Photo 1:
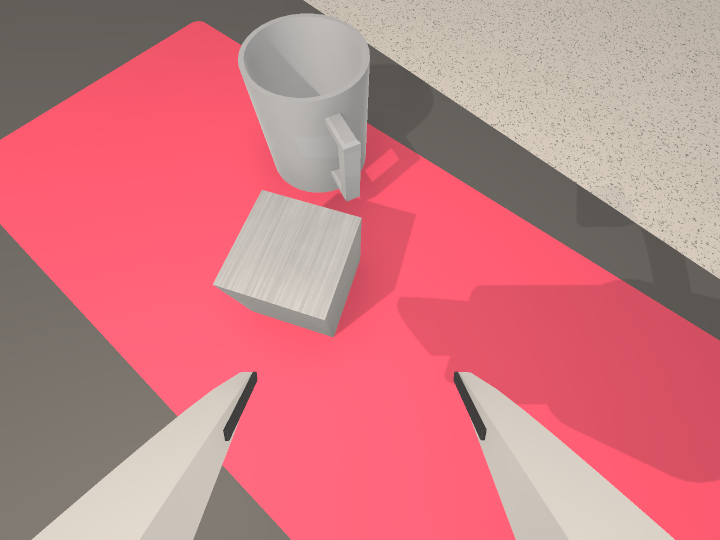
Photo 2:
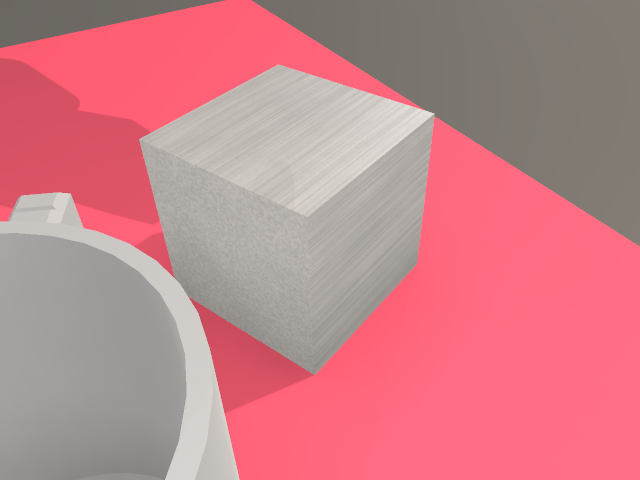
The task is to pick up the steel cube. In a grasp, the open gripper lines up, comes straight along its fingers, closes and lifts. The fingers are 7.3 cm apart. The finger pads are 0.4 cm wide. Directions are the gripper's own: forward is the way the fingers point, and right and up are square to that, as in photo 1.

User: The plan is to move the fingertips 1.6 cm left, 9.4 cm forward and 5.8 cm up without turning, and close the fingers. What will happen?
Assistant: The fingers miss it, and close on air.
